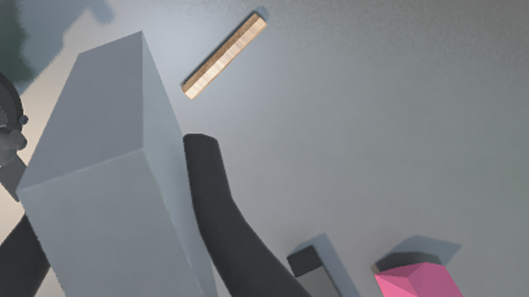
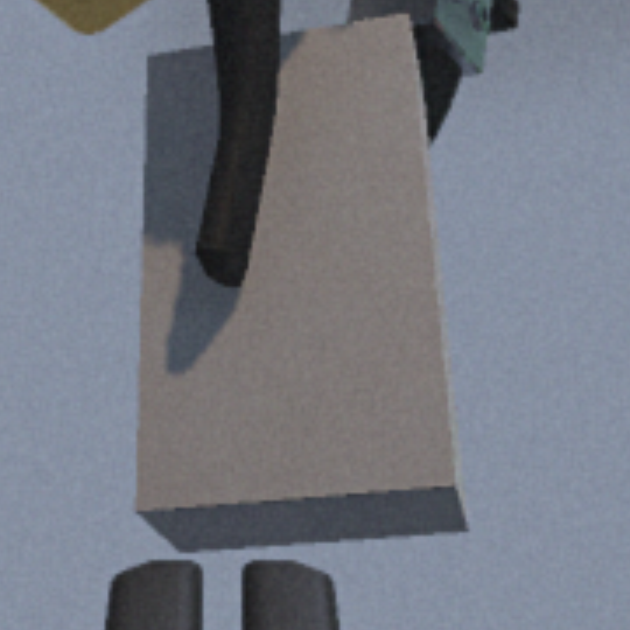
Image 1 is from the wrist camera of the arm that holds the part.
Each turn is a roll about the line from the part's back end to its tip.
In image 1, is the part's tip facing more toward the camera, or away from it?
Away

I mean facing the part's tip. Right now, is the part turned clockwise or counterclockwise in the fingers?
Clockwise

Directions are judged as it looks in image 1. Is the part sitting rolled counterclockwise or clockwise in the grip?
Counterclockwise
